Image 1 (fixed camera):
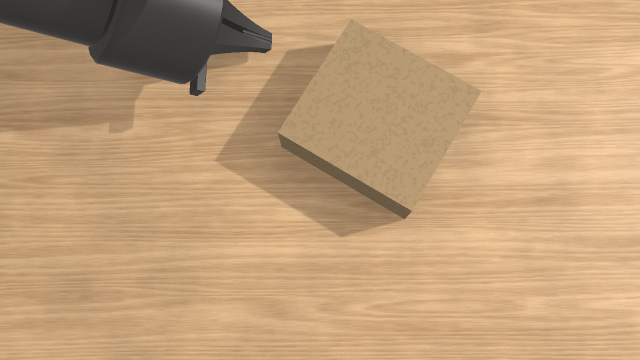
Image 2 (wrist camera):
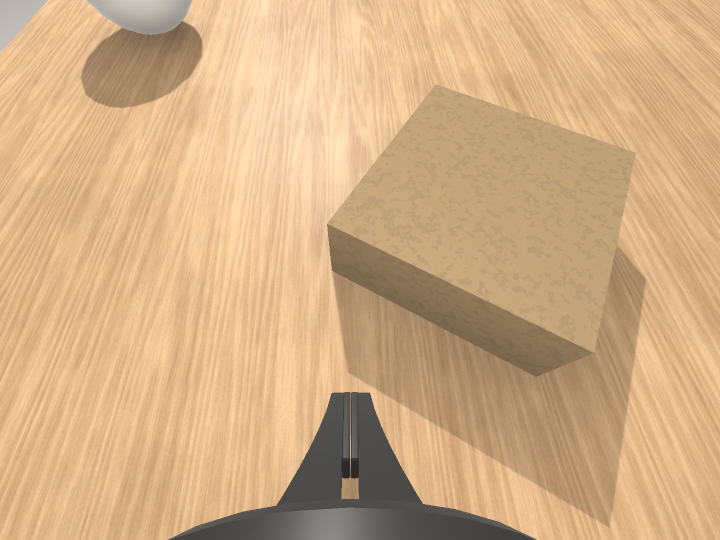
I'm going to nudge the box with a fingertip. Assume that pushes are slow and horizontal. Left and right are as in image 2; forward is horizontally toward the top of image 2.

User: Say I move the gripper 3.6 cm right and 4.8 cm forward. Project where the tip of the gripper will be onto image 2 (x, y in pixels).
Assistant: [446, 268]

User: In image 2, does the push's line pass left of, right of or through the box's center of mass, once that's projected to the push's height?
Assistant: Through it

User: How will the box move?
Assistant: It slides along with almost no turn.
